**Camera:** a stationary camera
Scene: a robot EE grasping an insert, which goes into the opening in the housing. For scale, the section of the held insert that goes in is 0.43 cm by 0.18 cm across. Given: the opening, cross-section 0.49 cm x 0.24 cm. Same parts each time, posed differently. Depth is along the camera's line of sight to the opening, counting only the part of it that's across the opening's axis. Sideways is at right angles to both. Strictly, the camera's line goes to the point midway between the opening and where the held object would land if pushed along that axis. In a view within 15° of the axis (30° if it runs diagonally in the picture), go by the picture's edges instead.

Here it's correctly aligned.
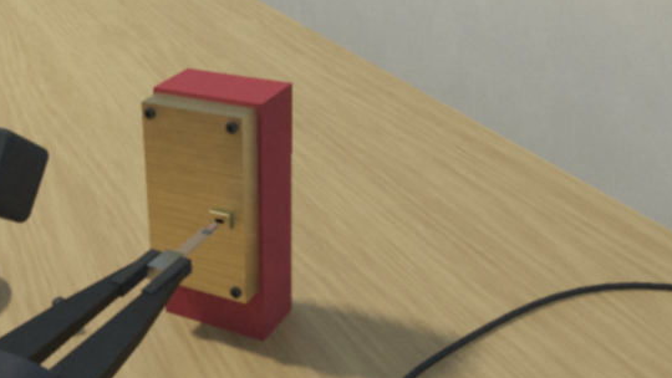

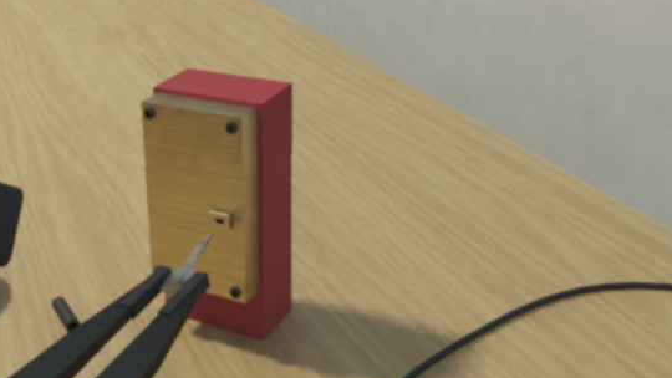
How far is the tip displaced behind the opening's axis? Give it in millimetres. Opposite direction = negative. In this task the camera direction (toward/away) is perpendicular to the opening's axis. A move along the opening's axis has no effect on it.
2
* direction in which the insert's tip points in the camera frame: [0.32, -0.35, 0.88]
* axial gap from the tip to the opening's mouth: 11 mm

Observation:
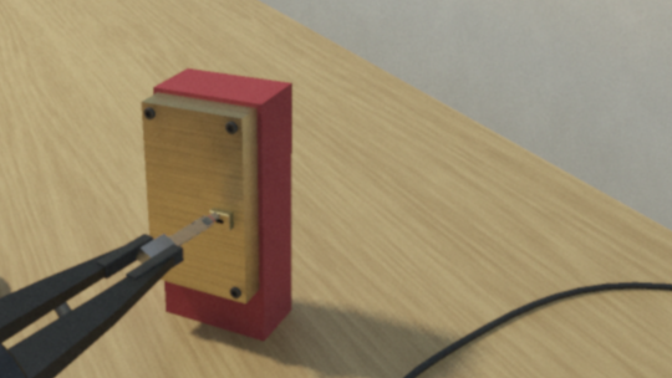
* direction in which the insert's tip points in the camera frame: [0.64, -0.32, 0.70]
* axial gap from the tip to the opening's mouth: 0 mm

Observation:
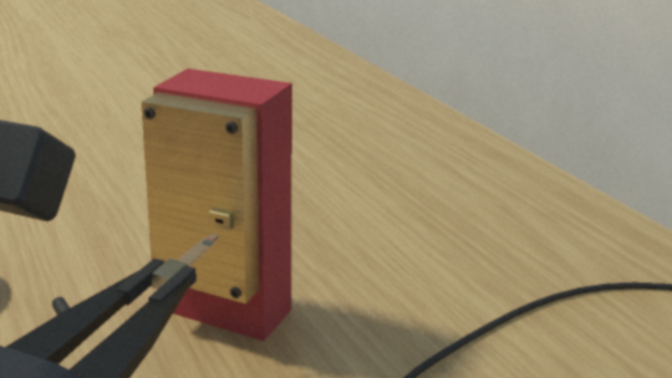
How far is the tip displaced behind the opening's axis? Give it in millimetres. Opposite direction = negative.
6
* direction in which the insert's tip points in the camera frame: [0.49, -0.31, 0.81]
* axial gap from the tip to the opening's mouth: 3 mm

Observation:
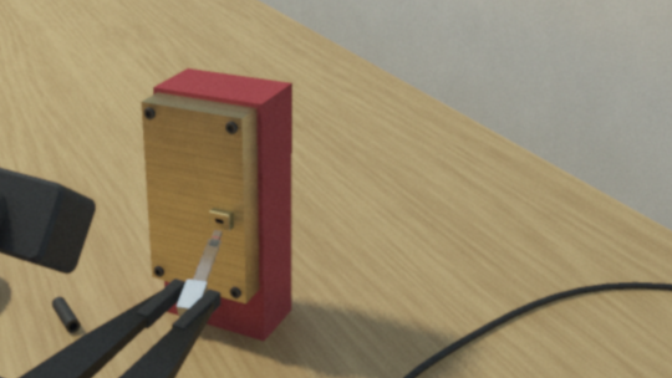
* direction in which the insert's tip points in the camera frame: [0.30, -0.60, 0.74]
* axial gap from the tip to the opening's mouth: 3 mm
